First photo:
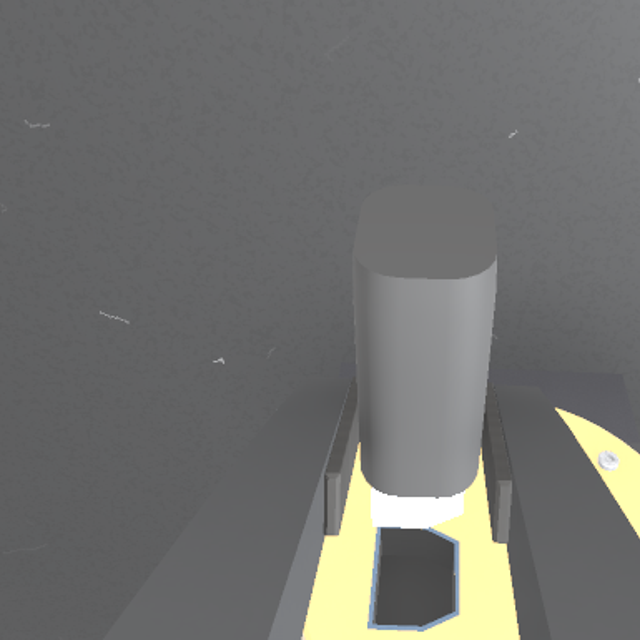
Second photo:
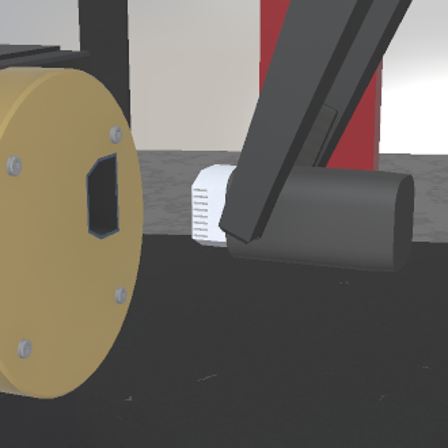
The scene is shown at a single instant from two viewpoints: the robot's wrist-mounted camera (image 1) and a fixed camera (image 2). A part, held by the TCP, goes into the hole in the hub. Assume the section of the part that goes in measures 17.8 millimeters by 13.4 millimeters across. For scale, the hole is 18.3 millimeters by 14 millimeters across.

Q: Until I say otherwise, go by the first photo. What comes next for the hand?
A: It's lined up and straight, so slide it straight in.
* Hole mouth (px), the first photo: [416, 574]
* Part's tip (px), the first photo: [419, 478]
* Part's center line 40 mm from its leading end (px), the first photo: [425, 278]
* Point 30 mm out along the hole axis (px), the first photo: [420, 465]
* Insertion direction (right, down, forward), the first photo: [-0.03, 0.83, 0.56]
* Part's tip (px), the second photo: [203, 206]
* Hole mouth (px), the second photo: [102, 198]
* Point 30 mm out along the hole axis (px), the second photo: [215, 207]
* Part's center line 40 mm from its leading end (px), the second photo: [369, 220]
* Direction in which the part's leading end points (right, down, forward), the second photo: [-0.90, -0.12, 0.41]
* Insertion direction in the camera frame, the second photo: [-0.90, -0.12, 0.42]
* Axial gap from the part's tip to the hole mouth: 26.8 mm
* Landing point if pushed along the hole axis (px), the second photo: [102, 198]
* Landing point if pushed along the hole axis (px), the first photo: [415, 574]

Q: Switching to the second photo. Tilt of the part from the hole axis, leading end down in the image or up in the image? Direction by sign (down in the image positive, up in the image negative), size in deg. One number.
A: +0.1
